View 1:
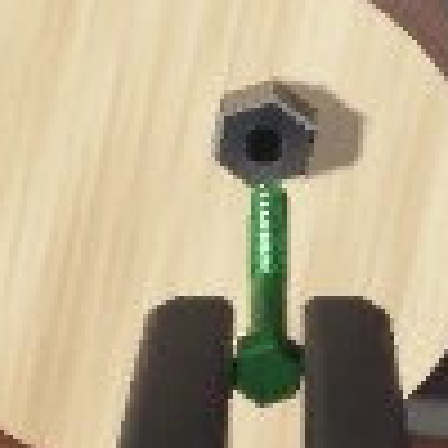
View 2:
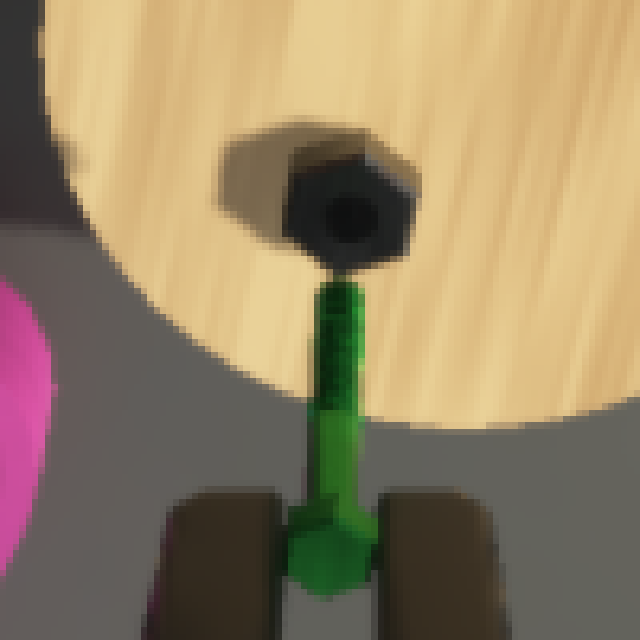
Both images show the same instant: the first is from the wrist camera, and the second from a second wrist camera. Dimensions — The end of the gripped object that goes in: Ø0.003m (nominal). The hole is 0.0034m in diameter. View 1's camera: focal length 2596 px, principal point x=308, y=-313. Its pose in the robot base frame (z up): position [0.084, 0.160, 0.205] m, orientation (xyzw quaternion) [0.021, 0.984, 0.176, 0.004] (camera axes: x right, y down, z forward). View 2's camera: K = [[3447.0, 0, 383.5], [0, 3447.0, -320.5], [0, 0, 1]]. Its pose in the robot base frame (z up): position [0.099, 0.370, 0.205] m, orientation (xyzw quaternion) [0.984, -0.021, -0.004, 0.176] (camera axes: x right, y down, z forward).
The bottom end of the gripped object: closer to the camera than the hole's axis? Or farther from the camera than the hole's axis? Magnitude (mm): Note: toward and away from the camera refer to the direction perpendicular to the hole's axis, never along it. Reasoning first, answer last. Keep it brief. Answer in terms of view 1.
View 1: tip at x=269, y=197, hole at x=263, y=145
View 2: tip at x=339, y=297, hole at x=350, y=219
Let g be the gap along the axis, d the offset away from view 1's camera, and s the offset to the right in view 1
s ≈ 0.5 mm
In view 1 it looks 3.9 mm out along the axis: 0.51 g + 0.86 d = 3.9
In view 2 it looks 4.5 mm out along the axis: 0.49 g - 0.87 d - 0.01 s = 4.5
Solving: g = 8.4 mm, d = -0.4 mm
Answer: Closer, 0.4 mm

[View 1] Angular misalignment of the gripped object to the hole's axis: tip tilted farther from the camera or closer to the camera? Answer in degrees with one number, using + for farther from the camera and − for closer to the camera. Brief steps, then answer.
Tip at x=269, y=197
20 mm back along its center line: x=267, y=338
If it were straight, that would be at x=265, y=347
The difference has a component of 9.1 px closer to the camera
At about 12.05 px/mm, that's 9.1 / 12.05 = 0.8 mm
Its rear end leans asin(0.8 / 20) = 2° that way, so its tip points farther from the camera
Answer: 2

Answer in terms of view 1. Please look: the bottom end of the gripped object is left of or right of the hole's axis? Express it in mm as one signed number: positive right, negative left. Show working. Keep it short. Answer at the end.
Tip at x=269, y=197, hole at x=263, y=145
Gap along the axis ≈ 8.5 mm
Pushed straight in, it lands at x=270, y=141
Its miss has a component of 6.7 px right
Scale that way ≈ 12.36 px/mm
Offset = 6.7 / 12.36 = 0.5 mm
Answer: 0.5
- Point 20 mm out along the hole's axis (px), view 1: x=259, y=285
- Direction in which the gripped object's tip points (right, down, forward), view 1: [-0.01, -0.31, 0.95]
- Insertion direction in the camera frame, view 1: [0.00, -0.35, 0.94]
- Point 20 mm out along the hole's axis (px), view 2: x=347, y=398
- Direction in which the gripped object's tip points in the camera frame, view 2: [0.01, -0.38, 0.92]
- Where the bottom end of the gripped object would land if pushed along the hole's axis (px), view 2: x=341, y=225
